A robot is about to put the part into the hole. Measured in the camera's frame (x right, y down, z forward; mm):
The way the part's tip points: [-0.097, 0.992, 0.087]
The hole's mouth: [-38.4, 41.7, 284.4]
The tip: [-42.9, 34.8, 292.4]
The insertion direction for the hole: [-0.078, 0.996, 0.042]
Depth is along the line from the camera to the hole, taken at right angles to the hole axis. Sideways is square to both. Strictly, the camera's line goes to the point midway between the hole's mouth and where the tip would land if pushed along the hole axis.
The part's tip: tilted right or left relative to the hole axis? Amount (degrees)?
left, 1°
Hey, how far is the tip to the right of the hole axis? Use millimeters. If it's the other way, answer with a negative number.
-4
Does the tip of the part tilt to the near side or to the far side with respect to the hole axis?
far side
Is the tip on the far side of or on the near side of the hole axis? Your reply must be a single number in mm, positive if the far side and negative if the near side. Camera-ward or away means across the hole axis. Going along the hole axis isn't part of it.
9
